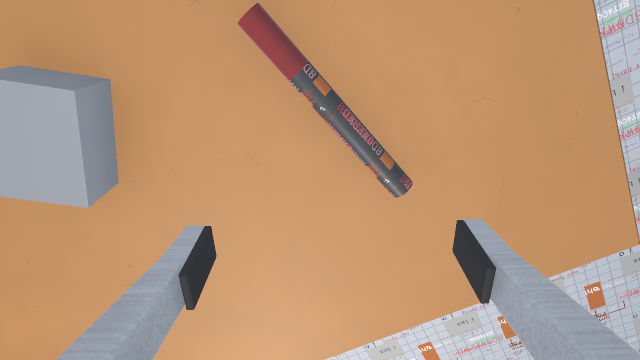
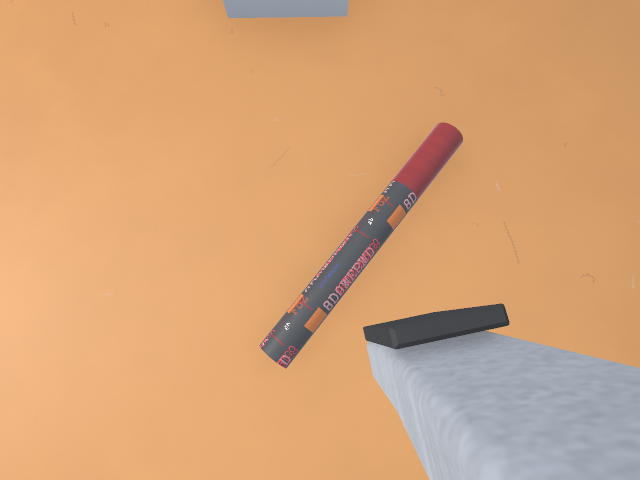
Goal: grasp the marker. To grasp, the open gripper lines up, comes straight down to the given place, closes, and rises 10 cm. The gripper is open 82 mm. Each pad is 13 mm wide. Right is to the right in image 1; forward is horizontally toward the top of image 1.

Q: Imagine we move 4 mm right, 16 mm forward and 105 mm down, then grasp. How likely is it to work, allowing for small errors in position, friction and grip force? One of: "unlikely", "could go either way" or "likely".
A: unlikely

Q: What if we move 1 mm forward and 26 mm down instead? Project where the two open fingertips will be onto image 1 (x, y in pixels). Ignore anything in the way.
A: (230, 202) and (433, 197)

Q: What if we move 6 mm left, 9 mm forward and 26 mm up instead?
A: (163, 267) and (467, 260)

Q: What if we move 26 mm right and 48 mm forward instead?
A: (284, 102) and (570, 94)

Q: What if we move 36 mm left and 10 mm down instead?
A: (123, 225) and (346, 219)

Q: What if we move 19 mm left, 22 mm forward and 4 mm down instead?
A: (151, 178) and (401, 171)

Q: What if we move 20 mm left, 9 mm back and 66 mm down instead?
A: (210, 183) and (369, 179)

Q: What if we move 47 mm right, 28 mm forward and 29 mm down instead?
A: (349, 135) and (564, 130)
